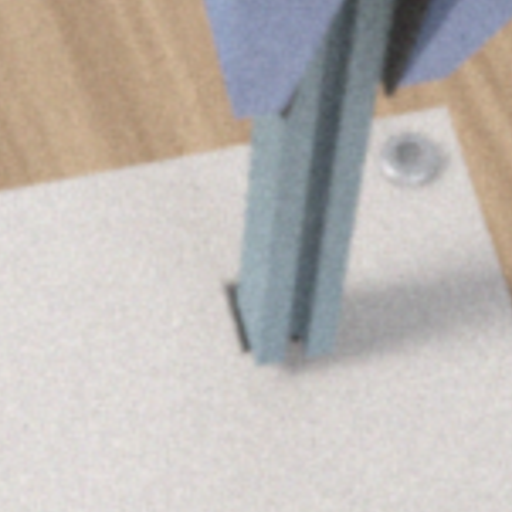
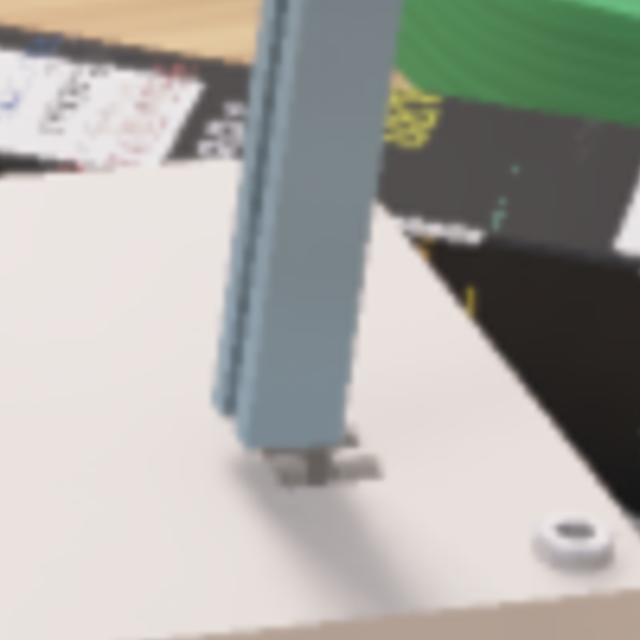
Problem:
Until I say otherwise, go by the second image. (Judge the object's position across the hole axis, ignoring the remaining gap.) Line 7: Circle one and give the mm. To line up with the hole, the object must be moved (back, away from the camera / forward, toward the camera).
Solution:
Back, away from the camera, 1 mm
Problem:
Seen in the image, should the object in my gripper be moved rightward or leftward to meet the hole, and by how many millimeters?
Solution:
Rightward, 3 mm
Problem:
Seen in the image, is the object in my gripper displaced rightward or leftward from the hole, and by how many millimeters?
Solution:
Leftward, 3 mm
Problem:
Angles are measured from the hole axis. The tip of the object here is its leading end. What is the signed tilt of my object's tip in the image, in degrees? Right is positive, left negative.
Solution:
-2°
